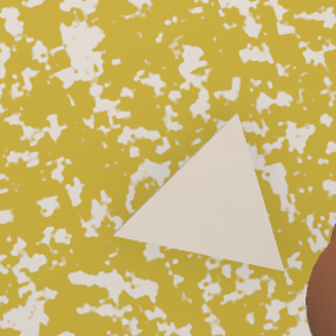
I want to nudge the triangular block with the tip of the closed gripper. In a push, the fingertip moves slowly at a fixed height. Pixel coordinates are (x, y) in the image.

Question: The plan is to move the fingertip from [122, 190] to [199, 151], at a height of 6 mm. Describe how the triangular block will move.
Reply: It slides, and turns clockwise by about 10° (seen from above).
